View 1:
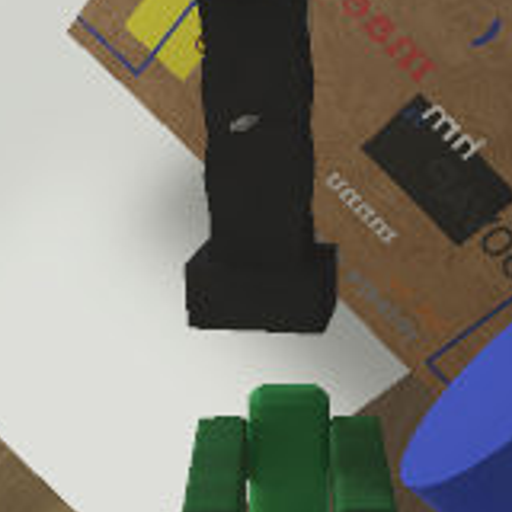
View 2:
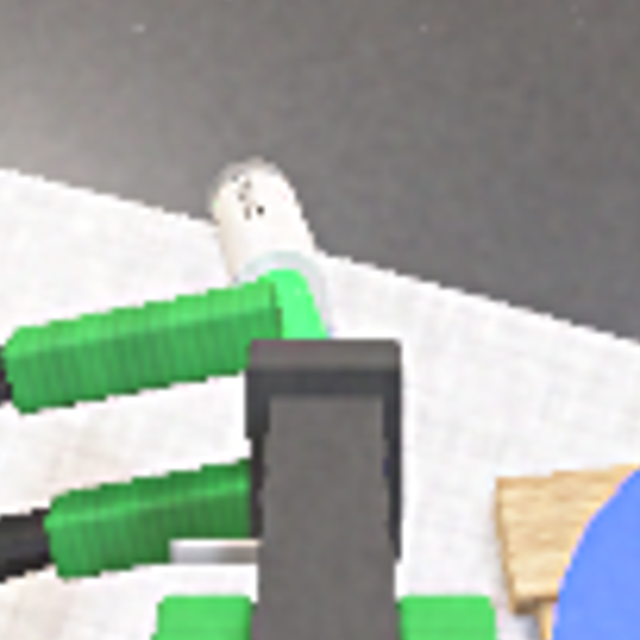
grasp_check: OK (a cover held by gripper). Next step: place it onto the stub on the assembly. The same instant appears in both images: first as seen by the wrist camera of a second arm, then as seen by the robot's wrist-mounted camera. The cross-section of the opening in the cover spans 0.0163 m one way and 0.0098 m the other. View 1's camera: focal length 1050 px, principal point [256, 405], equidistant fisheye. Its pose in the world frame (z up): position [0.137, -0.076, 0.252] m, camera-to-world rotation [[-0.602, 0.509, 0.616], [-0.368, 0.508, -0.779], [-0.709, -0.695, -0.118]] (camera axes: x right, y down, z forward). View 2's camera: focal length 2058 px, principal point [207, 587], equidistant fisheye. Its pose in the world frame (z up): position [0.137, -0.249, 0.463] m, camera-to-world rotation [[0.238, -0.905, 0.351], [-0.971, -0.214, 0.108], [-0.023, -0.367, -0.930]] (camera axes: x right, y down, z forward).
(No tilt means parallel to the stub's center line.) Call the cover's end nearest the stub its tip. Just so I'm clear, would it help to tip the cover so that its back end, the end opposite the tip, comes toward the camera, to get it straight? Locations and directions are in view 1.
No

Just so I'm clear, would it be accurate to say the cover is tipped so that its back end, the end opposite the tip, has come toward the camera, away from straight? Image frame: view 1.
Yes

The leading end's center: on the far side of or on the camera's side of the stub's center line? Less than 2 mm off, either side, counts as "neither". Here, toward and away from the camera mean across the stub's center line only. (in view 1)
neither

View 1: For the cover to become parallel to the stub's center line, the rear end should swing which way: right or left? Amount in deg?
0°

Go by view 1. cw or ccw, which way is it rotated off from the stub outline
cw

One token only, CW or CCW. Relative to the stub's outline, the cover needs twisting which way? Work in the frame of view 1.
CCW
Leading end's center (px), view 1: [264, 314]
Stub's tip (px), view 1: [288, 388]
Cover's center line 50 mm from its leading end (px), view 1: [257, 35]
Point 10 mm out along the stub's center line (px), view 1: [287, 335]
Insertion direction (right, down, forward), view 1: [0.02, 0.95, 0.32]
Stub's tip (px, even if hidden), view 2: [321, 429]
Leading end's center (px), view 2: [325, 434]
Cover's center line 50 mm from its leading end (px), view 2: [325, 606]
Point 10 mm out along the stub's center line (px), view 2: [329, 455]
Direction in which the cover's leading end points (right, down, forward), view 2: [0.05, -0.41, 0.91]
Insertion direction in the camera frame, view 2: [-0.05, -0.39, 0.92]
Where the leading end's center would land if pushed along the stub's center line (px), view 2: [314, 399]
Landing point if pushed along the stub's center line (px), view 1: [265, 388]
